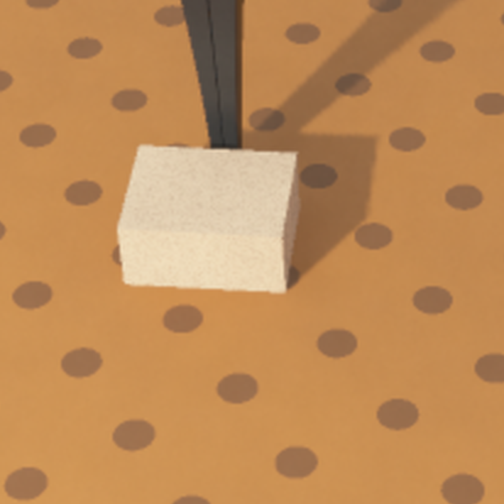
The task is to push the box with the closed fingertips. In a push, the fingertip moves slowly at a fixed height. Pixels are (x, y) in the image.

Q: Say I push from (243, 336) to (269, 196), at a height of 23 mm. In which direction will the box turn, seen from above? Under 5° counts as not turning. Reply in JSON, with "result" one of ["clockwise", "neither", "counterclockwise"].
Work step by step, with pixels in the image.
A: In the image, it goes mostly up.
The center of mass is at (211, 218). Projected to the push's height, it's at (209, 202).
The push's line passes right of the center of mass.
Pushing up, right of the center of mass, turns it counterclockwise.
Answer: {"result": "counterclockwise"}
